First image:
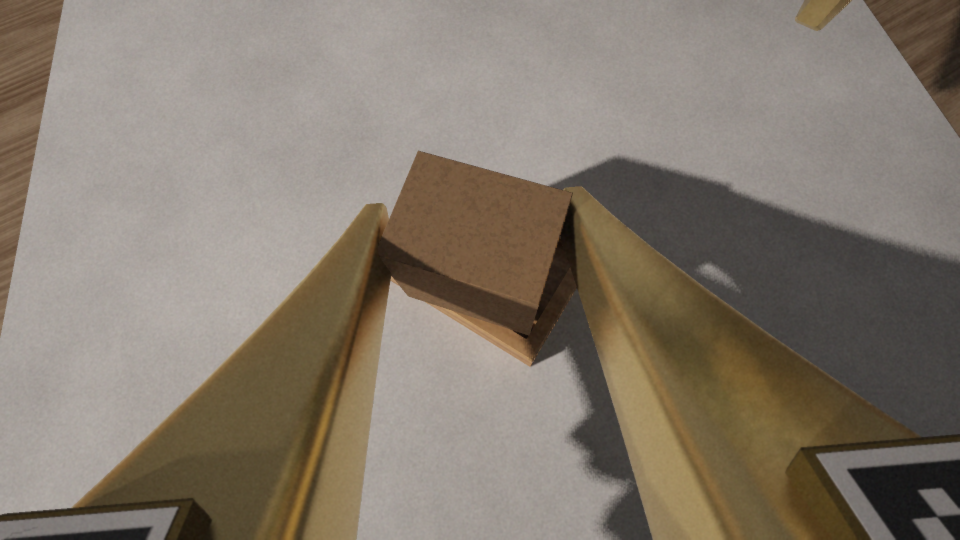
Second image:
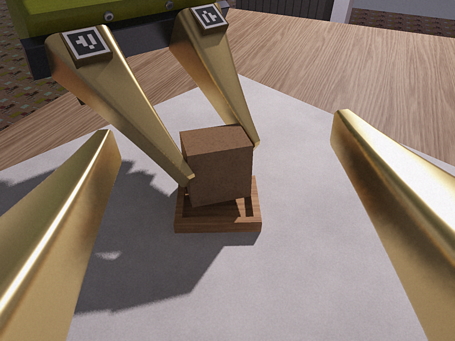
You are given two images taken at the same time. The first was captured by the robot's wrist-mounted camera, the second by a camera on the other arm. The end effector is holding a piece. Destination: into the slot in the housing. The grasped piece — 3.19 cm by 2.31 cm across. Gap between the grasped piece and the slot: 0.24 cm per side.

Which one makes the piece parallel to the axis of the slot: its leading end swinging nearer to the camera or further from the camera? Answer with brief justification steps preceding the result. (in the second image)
If it were straight, the piece would be seen about 45° from end-on
It's seen about 49° from end-on
Its tail end leans 49 - 45 = 4° further from the camera, so its leading end points nearer to the camera
So: Further
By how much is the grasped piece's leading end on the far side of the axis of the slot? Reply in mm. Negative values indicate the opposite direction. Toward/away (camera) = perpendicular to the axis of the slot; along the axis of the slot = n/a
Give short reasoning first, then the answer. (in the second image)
The second image: leading end at [216, 188], slot at [217, 197]
The first image: leading end at [482, 273], slot at [492, 257]
Let g be the gap along the axis, d the offset away from the second image's camera, and s the offset to the right in the second image
s ≈ -0.4 mm
In the second image it looks 5.1 mm out along the axis: 0.69 g + 0.72 d = 5.1
In the first image it looks -3.9 mm out along the axis: 0.39 g - 0.78 d + 0.5 s = -3.9
Solving: g = 1.6 mm, d = 5.5 mm
So: +5.5
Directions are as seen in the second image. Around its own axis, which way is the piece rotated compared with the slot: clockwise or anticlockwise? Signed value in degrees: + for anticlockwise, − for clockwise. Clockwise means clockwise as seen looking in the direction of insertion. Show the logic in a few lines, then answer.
Across its leading end, its midline runs from [188, 193] to [244, 183]
Matched to the slot, that would run from [188, 189] to [245, 187]
So it's rolled about 14° anticlockwise
So: +14
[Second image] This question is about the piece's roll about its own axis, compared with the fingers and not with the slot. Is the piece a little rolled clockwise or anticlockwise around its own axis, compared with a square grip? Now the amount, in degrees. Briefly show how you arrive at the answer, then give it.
Across its leading end, its midline runs from [188, 193] to [244, 183]
Square in the fingers, that would run from [192, 200] to [238, 176]
So it's rolled about 23° clockwise
So: 23° clockwise
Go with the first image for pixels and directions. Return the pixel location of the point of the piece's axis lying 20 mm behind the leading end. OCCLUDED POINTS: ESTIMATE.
[478, 245]
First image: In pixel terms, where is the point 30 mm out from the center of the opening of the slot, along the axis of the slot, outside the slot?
[492, 200]
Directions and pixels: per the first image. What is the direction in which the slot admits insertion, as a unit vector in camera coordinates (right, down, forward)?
[0.03, 0.36, 0.93]
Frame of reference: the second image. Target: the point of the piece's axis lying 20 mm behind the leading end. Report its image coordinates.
[215, 158]
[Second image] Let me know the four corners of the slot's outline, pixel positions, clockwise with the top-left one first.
[185, 180], [249, 179], [253, 216], [181, 217]
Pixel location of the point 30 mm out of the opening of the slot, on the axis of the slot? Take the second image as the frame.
[217, 154]
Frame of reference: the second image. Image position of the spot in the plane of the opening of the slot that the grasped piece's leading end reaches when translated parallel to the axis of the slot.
[216, 190]
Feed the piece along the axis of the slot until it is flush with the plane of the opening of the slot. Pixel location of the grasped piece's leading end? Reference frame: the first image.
[482, 275]
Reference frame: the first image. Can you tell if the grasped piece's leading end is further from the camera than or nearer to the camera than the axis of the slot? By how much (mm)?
4.8 mm nearer
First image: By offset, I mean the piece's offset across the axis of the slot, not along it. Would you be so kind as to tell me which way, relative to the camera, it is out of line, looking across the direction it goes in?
Toward the camera
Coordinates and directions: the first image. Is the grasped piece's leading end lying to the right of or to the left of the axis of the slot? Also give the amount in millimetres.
2.8 mm left
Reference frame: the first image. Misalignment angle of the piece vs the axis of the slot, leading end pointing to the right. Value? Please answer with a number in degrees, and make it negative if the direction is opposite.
+1
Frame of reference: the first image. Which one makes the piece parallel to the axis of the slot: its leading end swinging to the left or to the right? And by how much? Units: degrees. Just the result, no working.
1° left
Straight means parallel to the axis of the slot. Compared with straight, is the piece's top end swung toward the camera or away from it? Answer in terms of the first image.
The top end is swung toward the camera.
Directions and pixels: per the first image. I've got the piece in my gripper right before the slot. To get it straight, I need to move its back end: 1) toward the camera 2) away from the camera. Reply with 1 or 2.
2
